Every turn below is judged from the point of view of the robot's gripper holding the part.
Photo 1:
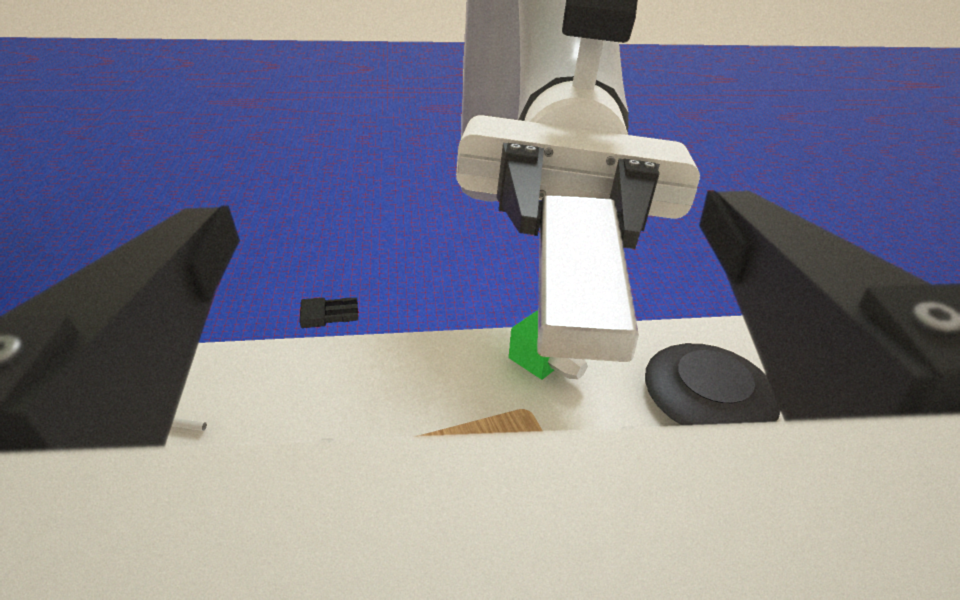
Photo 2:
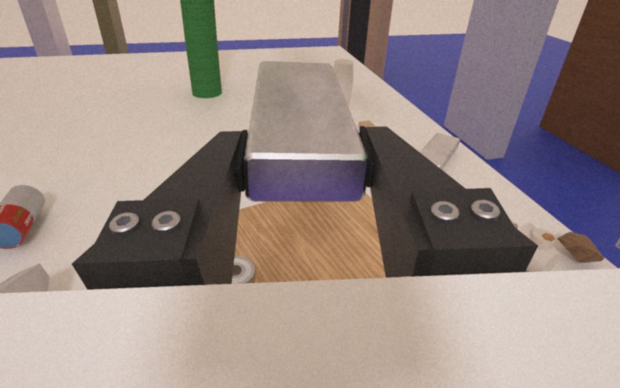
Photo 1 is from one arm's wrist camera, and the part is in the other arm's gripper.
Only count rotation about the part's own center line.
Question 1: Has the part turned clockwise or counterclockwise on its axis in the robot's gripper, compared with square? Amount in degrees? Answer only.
4 degrees clockwise
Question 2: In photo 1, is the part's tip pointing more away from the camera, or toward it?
Toward
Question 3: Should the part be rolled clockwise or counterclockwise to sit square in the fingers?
Counterclockwise
